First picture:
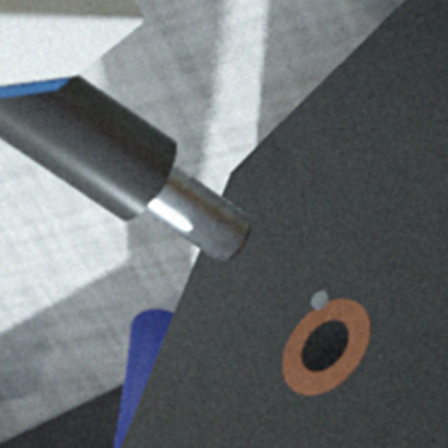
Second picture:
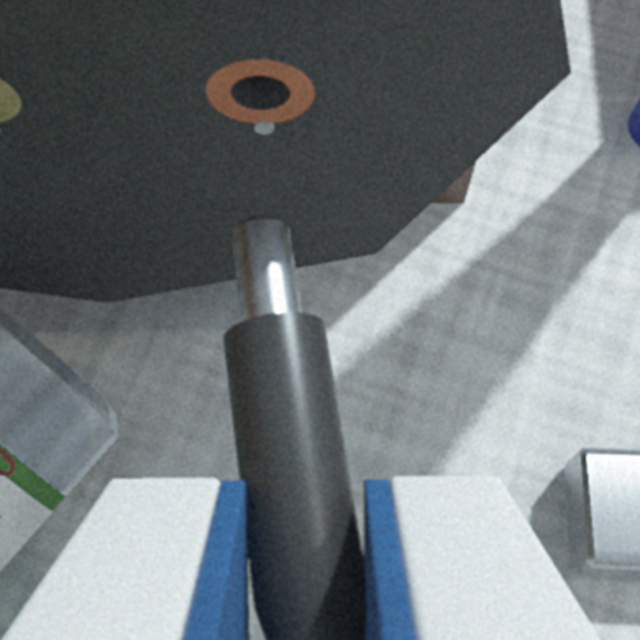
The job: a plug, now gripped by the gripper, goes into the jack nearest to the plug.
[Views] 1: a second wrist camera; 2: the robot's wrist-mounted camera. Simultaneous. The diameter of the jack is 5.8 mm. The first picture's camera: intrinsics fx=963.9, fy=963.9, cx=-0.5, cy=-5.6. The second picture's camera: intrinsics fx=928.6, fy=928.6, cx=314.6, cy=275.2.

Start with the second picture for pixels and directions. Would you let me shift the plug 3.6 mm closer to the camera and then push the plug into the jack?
Not yet. Swing the plug's rear end 8° left, pivoting on its tip. Then make that move, and push it straight in.
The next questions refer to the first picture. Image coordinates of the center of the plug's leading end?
(237, 240)
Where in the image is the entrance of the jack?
(325, 345)
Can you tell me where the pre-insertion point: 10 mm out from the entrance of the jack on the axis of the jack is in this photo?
(254, 283)
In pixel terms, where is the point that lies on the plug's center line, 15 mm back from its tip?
(114, 156)
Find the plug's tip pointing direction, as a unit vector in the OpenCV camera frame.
[0.82, 0.56, 0.10]
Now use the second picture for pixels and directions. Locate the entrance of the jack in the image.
(260, 93)
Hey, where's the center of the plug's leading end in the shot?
(259, 225)
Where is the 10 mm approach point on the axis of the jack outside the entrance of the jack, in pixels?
(258, 183)
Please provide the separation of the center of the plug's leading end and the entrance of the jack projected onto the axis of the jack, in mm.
12.5
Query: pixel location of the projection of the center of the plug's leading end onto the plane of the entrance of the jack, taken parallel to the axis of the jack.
(261, 114)
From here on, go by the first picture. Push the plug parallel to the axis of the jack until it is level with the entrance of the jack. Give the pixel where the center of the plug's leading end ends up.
(323, 316)
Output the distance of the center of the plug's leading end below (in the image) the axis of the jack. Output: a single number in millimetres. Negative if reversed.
-2.1
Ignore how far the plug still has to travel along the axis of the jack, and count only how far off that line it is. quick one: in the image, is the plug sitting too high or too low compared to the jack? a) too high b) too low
a
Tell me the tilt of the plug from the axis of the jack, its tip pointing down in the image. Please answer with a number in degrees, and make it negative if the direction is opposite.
-7
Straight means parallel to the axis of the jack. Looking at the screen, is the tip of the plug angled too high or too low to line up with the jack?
Too high
